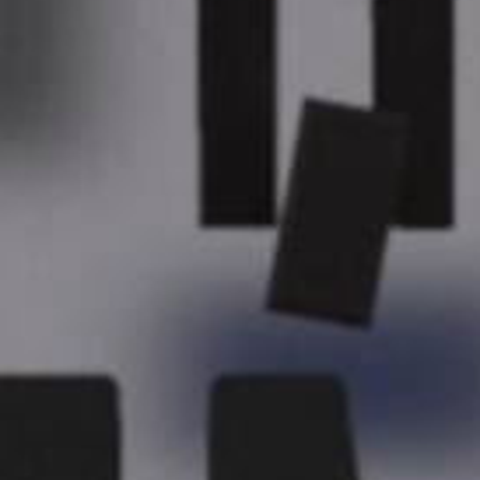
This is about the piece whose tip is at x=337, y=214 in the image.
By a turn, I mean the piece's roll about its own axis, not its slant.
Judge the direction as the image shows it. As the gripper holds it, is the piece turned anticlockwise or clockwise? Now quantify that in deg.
clockwise, 11°
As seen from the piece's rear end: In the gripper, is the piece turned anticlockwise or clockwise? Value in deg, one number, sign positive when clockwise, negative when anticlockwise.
-11
